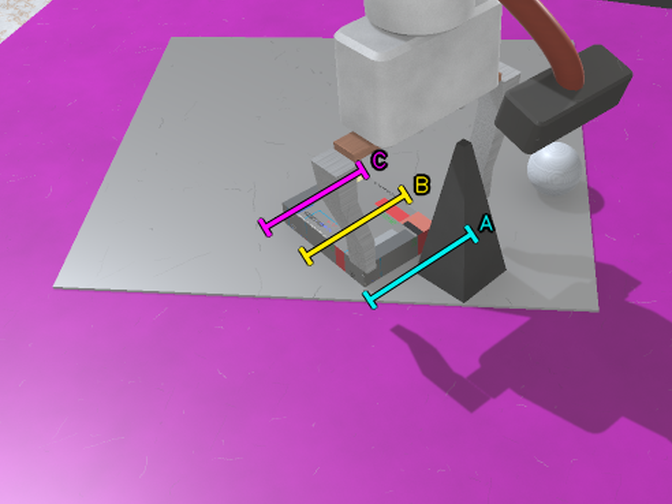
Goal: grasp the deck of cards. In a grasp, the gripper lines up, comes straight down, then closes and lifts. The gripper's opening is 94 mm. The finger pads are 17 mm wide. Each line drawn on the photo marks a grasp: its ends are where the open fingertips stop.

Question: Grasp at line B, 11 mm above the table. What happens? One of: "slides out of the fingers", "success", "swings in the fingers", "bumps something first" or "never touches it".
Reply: success
